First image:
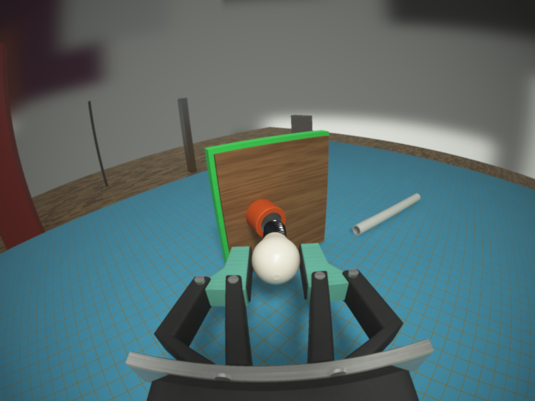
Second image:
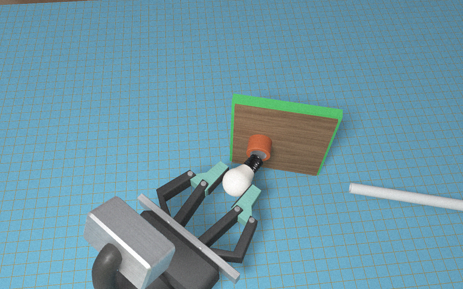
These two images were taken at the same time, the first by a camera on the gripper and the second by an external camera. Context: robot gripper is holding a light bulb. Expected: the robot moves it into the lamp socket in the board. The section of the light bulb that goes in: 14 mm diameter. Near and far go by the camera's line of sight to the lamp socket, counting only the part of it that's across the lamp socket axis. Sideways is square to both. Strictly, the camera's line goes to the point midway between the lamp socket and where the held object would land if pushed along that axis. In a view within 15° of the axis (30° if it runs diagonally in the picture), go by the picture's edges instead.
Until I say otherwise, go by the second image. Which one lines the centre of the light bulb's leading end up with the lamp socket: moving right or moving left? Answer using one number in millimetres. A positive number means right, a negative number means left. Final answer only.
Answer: 0
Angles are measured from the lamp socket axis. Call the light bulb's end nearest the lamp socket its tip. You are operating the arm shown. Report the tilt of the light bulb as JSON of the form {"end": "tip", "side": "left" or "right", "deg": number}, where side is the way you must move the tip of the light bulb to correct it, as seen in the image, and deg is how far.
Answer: {"end": "tip", "side": "left", "deg": 29.2}
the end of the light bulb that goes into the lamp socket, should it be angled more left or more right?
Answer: left
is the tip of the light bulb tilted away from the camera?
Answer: no
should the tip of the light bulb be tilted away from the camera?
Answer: yes
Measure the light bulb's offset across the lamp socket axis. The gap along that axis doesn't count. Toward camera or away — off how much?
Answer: 2 mm away from the camera.
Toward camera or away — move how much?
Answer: 2 mm toward the camera.
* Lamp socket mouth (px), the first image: [271, 223]
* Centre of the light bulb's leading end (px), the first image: [274, 228]
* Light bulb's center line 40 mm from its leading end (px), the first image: [276, 274]
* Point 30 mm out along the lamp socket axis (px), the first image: [299, 247]
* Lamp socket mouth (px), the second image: [258, 155]
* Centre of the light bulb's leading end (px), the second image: [257, 159]
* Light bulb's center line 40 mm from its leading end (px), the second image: [229, 190]
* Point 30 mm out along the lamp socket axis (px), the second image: [253, 184]
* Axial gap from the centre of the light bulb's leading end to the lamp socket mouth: 3 mm
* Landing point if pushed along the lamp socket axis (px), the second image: [257, 156]
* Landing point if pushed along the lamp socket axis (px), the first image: [271, 226]
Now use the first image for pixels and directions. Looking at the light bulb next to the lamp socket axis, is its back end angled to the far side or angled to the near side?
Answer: Near side
